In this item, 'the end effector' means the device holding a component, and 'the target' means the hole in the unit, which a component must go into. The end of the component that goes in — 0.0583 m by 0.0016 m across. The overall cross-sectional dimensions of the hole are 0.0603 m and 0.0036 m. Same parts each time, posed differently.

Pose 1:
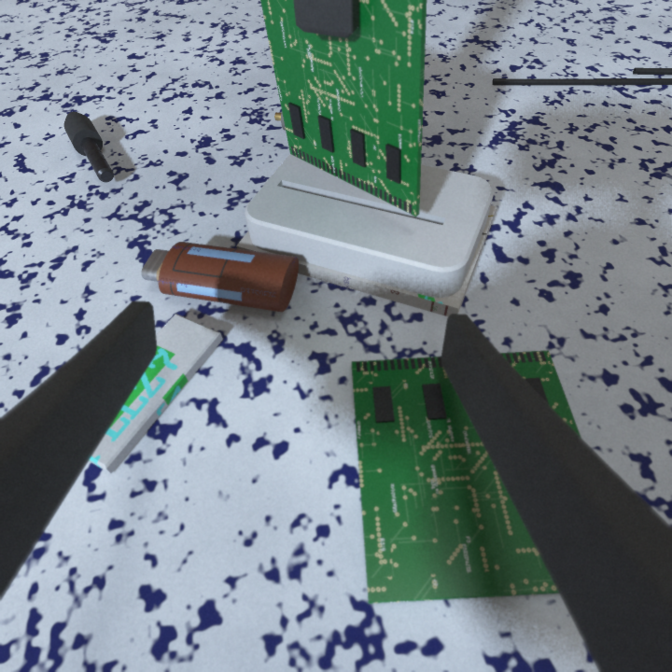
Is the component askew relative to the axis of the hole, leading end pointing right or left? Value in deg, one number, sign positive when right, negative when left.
3
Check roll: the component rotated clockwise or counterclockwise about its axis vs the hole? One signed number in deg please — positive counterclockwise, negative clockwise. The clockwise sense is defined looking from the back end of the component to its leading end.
-21
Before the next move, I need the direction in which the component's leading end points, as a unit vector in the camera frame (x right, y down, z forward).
[0.10, 0.62, 0.78]

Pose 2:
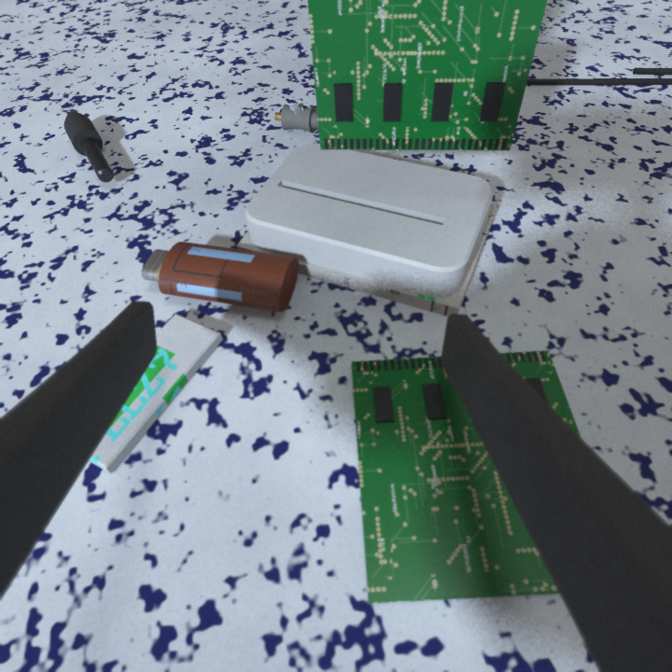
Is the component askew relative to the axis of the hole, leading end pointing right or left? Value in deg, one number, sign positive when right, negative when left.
1
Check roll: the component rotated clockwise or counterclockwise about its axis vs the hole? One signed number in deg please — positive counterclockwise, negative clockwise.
18
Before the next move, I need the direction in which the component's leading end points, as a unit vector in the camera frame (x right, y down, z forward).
[0.05, 0.60, 0.79]

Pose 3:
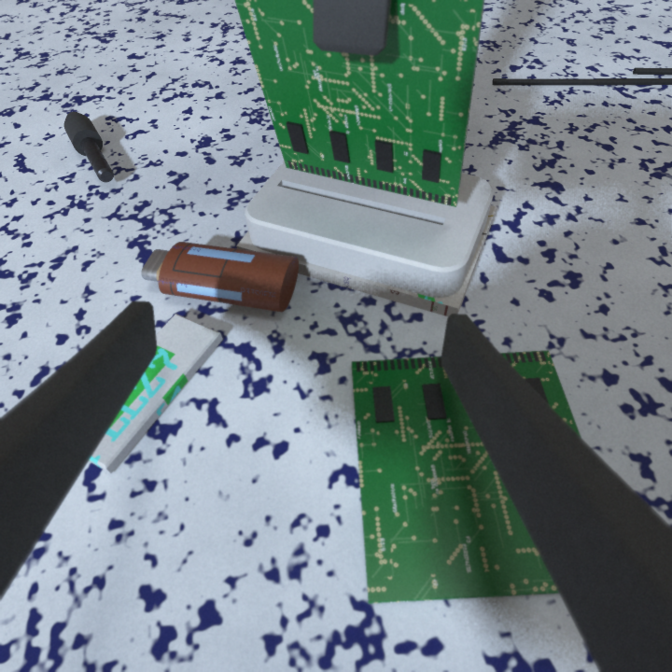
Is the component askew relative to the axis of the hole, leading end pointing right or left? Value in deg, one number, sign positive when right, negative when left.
5
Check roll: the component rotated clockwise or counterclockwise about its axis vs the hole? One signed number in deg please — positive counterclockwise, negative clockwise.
0
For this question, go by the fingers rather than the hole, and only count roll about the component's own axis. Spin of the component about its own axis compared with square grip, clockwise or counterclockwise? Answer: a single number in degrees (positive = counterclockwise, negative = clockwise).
-14
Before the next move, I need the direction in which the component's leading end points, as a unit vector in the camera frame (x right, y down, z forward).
[0.13, 0.42, 0.90]

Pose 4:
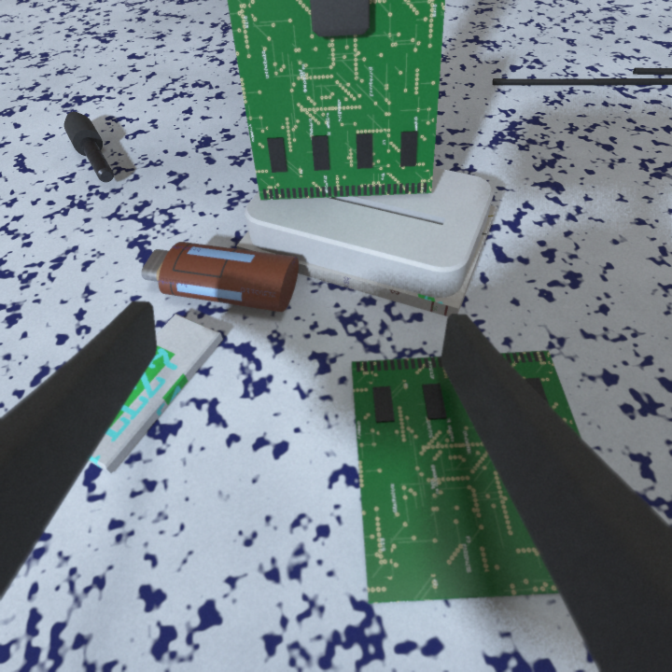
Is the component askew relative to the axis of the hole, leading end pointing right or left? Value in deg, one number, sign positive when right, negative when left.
1
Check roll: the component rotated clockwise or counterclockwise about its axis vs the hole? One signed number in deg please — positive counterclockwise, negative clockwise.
23
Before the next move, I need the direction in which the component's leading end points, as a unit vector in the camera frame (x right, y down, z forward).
[0.06, 0.76, 0.65]

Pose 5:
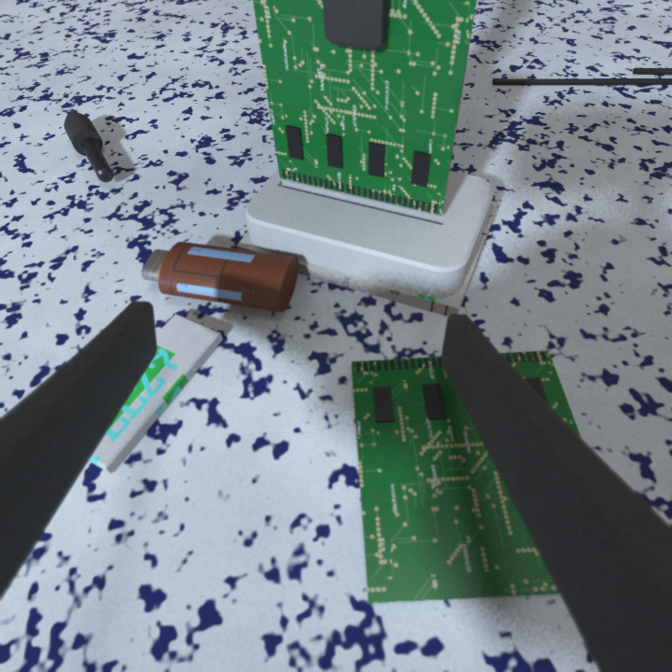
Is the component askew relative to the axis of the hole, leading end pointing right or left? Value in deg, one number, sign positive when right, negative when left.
0
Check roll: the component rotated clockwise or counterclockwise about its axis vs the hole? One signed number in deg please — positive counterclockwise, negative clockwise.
0
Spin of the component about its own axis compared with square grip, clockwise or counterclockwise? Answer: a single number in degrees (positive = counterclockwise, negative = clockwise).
0
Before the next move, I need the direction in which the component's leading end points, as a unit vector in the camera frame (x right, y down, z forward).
[0.04, 0.61, 0.79]

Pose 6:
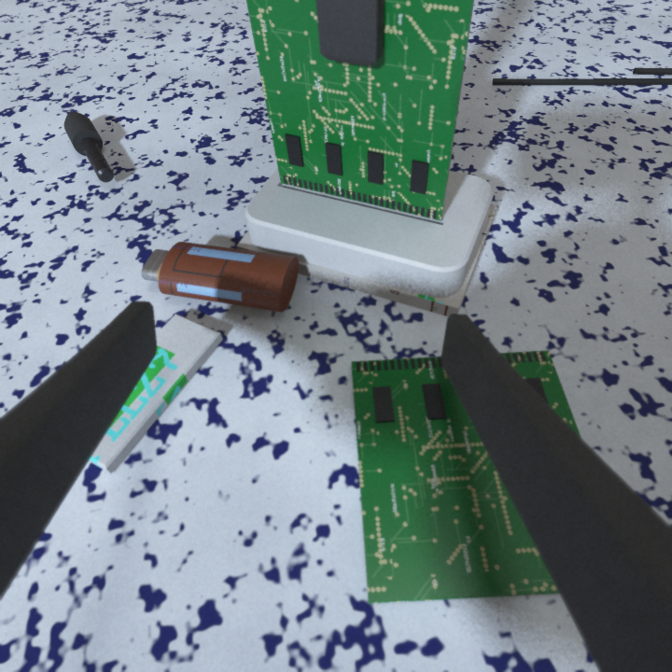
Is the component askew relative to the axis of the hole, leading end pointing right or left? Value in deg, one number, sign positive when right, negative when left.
1
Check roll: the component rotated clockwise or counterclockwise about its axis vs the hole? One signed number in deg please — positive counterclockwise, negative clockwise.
0
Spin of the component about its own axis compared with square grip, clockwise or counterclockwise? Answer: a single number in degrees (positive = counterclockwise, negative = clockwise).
0
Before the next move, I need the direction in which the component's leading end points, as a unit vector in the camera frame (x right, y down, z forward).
[0.06, 0.57, 0.82]

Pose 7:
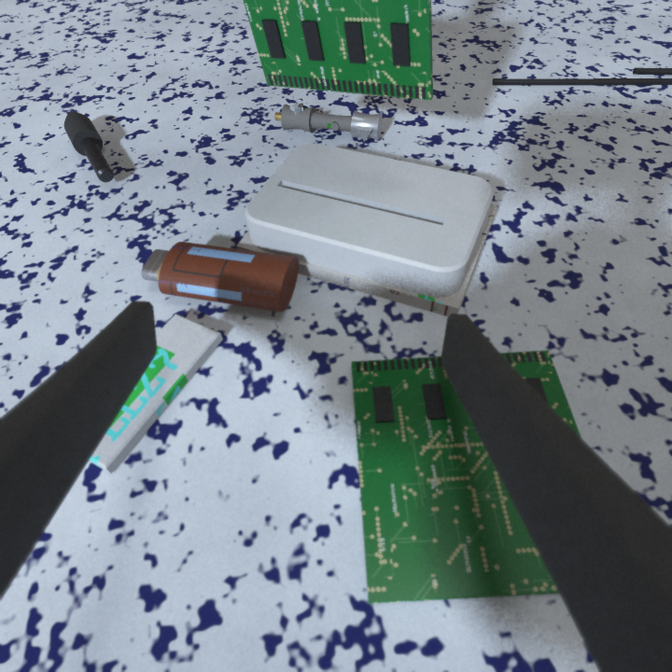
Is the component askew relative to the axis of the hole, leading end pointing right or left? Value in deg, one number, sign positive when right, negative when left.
8
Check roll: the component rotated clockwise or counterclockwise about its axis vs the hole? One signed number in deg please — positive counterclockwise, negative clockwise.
-4
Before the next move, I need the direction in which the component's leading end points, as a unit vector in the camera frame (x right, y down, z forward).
[0.17, 0.58, 0.79]
